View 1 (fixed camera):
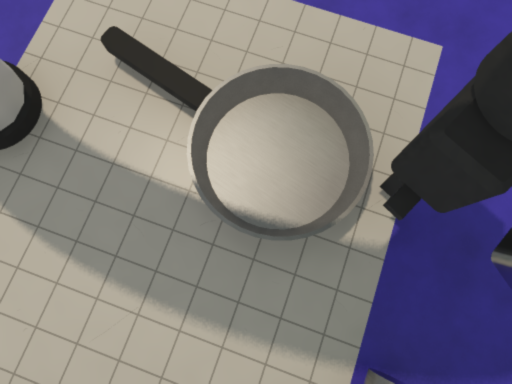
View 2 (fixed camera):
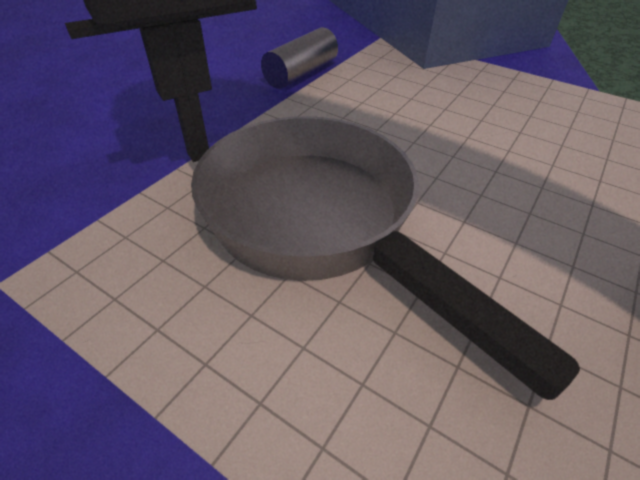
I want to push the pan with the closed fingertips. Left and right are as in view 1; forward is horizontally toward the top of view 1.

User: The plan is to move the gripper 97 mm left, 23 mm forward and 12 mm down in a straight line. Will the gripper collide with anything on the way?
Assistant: Yes
